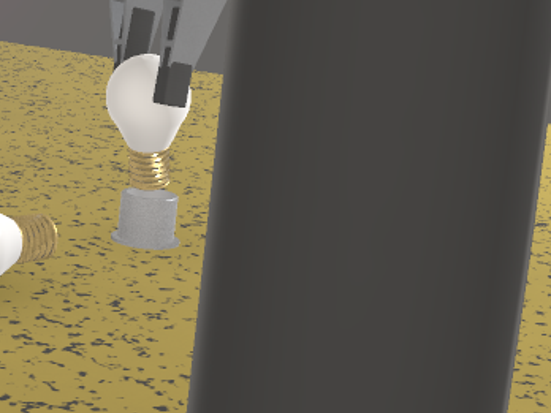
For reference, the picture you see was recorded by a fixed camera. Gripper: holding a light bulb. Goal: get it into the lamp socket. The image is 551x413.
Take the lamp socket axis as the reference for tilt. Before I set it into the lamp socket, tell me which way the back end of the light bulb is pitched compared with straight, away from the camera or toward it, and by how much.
Toward the camera by 14°
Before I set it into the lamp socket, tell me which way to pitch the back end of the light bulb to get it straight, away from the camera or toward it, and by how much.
Away from the camera by 14°
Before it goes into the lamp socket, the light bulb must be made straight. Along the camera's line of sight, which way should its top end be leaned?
Away from the camera
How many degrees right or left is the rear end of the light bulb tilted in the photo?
6° left.
